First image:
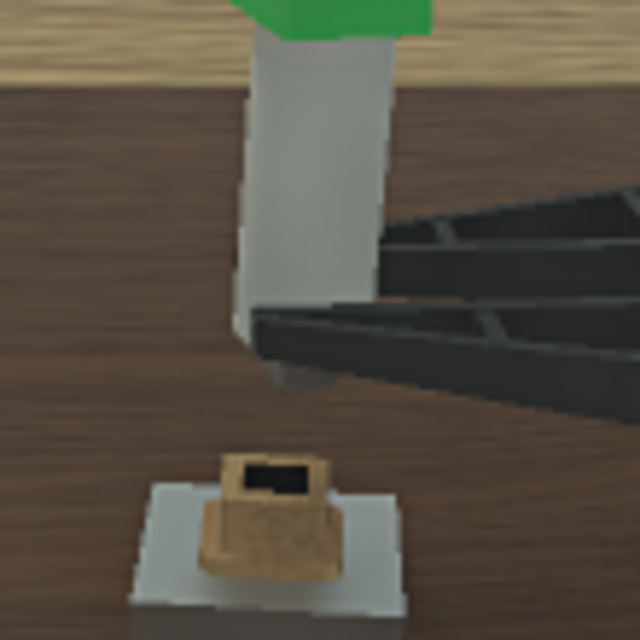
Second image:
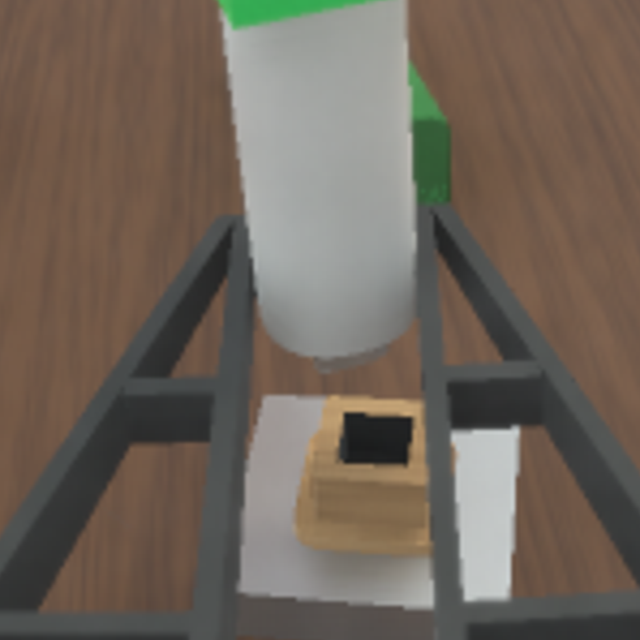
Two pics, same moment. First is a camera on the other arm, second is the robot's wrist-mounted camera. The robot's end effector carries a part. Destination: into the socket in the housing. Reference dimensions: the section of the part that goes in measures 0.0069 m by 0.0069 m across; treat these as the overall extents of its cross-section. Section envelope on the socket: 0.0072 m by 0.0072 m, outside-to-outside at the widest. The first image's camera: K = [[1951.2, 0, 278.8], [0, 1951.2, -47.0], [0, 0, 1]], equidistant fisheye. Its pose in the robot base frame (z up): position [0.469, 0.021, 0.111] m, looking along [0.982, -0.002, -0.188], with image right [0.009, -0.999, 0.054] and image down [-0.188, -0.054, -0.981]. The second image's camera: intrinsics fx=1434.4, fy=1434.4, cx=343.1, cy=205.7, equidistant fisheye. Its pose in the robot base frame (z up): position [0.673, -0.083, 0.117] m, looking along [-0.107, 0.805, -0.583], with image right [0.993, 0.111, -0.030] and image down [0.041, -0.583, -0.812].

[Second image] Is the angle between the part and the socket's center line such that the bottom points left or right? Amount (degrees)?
2 deg right
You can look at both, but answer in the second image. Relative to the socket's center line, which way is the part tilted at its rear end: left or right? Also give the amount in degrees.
2 deg left
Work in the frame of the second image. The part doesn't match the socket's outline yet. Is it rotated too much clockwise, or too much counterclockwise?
It's rotated too much counterclockwise.
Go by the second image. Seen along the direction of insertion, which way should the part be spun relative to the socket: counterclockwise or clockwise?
It should be spun clockwise.
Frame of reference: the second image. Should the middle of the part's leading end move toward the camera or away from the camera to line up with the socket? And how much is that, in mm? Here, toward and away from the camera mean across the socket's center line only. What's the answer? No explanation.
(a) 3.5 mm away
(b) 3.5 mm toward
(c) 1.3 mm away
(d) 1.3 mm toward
c
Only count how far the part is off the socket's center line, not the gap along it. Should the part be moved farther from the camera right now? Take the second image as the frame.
Yes
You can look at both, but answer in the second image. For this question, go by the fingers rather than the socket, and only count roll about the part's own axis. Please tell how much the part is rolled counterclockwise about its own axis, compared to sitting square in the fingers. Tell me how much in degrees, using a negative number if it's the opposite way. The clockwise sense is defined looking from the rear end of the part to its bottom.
+17
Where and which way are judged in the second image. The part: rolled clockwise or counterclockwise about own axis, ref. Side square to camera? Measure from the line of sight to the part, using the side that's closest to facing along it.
Counterclockwise
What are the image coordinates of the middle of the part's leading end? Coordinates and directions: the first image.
(297, 379)
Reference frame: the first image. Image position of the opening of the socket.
(275, 478)
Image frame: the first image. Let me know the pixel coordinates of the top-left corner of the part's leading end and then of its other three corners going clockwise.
(265, 372), (310, 366), (330, 387), (284, 393)
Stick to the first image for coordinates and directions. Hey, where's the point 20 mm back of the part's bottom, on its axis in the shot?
(312, 202)
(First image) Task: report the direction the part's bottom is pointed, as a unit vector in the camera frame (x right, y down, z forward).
[-0.07, 0.97, 0.22]
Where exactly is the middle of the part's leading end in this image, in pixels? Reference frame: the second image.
(342, 349)
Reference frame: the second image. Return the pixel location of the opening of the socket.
(375, 439)
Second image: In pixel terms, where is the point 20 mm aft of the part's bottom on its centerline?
(326, 173)
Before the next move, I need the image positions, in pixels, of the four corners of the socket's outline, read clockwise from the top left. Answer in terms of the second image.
(344, 411), (415, 416), (408, 467), (335, 462)
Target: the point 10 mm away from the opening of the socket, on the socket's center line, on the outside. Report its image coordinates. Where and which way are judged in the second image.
(374, 364)
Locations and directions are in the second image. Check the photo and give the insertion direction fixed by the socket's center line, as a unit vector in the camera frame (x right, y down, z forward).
[0.03, 0.81, 0.58]
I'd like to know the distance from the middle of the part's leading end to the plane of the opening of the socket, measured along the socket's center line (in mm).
13.2
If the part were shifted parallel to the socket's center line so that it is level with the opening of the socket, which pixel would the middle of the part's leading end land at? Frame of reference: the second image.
(346, 449)
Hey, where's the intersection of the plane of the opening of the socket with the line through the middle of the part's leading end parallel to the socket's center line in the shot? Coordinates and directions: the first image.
(290, 490)
